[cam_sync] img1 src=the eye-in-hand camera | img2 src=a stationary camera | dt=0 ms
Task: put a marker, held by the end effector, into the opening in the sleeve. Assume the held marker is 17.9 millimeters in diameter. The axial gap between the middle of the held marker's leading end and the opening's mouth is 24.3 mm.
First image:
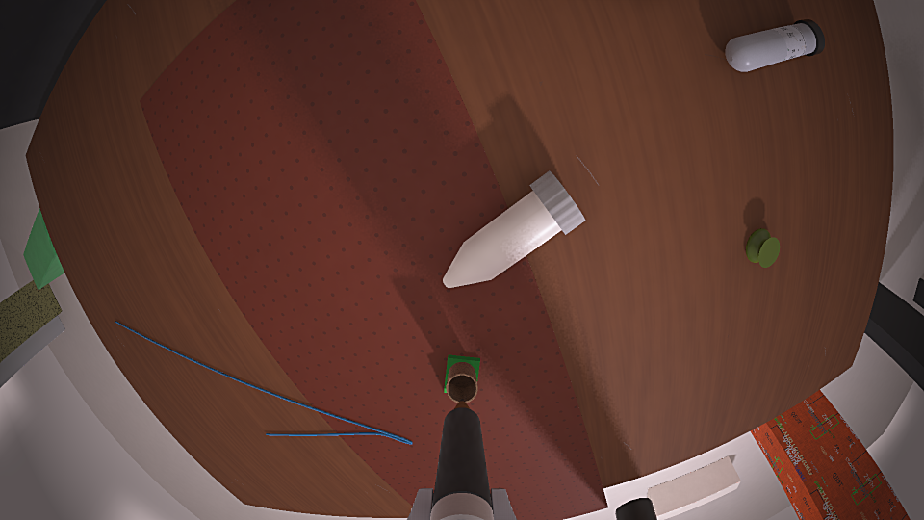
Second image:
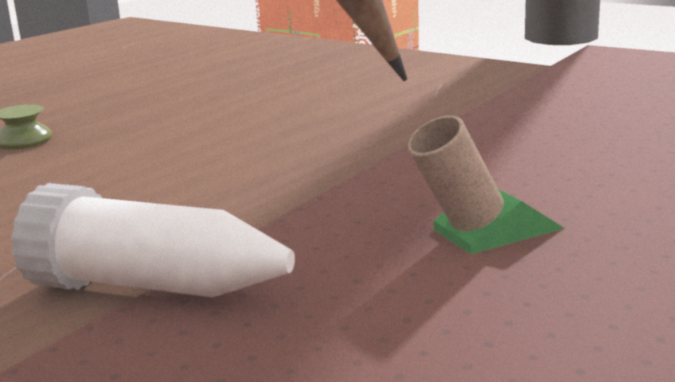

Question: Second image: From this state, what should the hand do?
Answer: It's lined up and straight, so guide it straight in.
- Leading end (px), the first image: [462, 400]
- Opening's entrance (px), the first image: [462, 388]
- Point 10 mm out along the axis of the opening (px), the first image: [462, 392]
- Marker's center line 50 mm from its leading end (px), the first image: [462, 432]
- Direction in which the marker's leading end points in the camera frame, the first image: [0.00, 0.08, 1.00]
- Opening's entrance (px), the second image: [434, 134]
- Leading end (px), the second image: [405, 79]
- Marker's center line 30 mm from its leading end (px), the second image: [364, 5]
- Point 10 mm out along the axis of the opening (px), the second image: [422, 112]
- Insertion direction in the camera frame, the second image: [0.47, 0.72, 0.51]
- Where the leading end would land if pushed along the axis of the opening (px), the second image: [435, 134]
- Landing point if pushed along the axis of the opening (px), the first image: [462, 388]
